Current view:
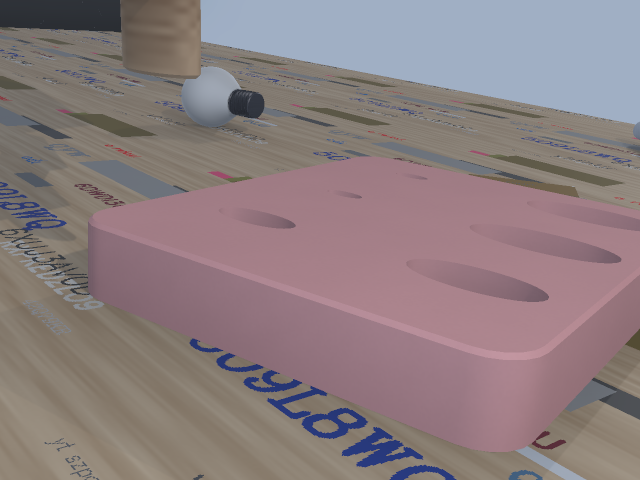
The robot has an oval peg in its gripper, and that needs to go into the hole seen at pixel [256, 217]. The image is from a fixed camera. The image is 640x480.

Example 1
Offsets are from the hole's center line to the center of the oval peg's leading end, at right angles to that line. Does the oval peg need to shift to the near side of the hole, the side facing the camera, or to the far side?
far

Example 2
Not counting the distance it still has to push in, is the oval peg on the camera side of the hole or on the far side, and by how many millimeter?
On the camera side, 24.2 mm.

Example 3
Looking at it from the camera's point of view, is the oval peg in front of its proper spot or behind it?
front

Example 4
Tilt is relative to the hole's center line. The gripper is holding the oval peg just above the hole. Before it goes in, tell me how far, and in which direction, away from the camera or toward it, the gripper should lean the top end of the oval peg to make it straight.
2 degrees, away from the camera

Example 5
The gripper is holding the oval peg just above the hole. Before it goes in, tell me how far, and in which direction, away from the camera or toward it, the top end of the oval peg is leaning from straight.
2 degrees, toward the camera

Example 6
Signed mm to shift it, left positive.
-23.1 mm

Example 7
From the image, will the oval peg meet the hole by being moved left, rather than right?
No

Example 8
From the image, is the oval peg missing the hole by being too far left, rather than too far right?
Yes

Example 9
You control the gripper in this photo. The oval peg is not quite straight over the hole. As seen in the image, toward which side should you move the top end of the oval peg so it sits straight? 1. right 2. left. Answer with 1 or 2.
1
